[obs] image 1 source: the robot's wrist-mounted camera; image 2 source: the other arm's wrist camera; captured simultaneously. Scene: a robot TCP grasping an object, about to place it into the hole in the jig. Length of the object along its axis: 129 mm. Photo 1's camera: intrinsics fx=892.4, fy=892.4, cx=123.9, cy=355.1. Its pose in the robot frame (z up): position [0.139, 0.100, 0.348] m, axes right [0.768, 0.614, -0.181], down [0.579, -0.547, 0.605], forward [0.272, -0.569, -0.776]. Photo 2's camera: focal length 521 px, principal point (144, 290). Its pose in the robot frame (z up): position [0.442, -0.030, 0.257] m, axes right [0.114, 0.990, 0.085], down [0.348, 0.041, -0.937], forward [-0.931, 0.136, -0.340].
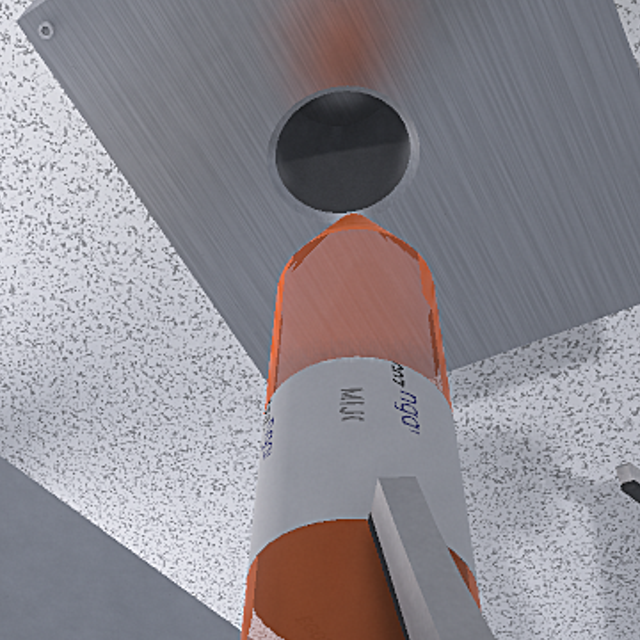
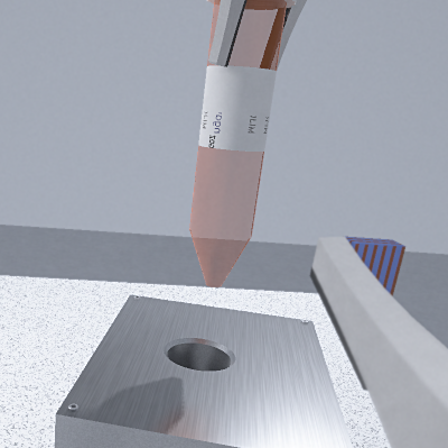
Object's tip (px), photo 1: (353, 228)
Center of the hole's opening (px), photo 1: (341, 158)
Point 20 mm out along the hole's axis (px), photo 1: (342, 196)
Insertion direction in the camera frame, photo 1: [0.18, -0.60, 0.78]
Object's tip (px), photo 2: (213, 285)
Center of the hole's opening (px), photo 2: (199, 353)
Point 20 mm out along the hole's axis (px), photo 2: (204, 317)
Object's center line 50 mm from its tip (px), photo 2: (227, 179)
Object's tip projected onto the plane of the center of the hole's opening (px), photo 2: (204, 354)
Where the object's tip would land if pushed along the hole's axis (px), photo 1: (350, 153)

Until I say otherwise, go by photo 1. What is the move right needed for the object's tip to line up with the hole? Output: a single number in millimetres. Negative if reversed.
-2

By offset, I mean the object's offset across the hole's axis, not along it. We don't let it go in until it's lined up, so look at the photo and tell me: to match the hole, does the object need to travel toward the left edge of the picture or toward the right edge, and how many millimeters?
Toward the left edge, 2 mm

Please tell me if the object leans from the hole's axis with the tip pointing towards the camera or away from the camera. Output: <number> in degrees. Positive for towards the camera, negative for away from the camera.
0

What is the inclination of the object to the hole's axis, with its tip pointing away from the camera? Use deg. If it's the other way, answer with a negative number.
0

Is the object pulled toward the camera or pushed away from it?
pulled
